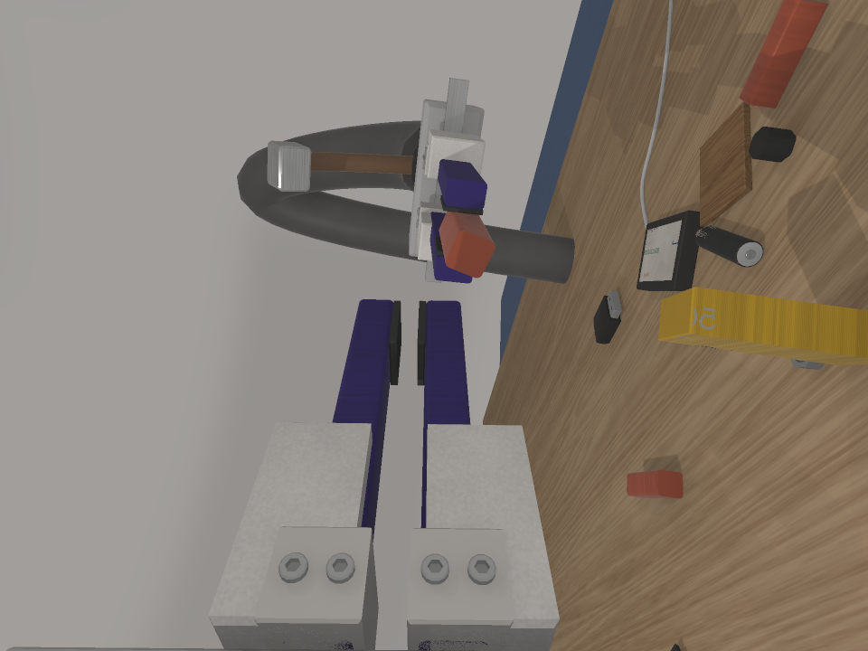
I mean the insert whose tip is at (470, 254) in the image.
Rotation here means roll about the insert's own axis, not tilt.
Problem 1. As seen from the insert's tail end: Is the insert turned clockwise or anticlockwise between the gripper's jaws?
anticlockwise

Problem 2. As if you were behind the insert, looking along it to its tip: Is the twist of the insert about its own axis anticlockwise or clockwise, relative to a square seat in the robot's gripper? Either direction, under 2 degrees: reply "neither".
anticlockwise

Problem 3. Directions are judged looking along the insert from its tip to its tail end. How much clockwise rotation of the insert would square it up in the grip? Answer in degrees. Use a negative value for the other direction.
-16
